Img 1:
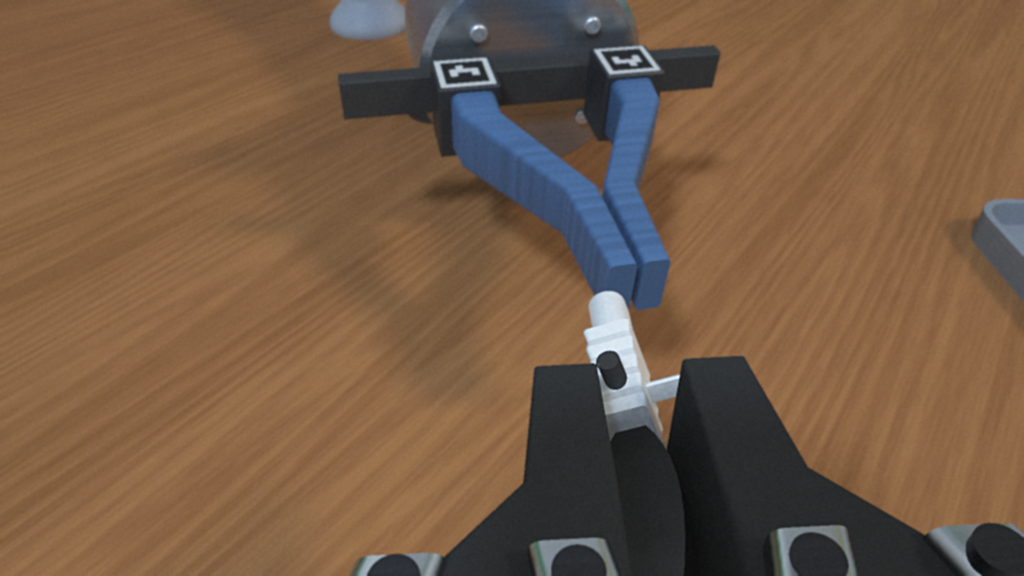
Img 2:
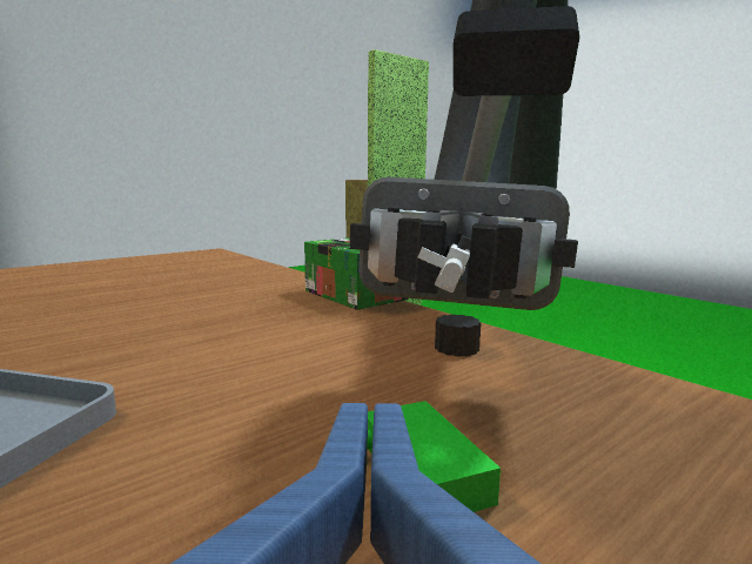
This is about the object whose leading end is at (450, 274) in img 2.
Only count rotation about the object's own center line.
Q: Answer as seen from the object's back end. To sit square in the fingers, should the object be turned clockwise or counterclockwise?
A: Clockwise
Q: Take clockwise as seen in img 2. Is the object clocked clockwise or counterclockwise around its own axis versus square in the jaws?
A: Clockwise
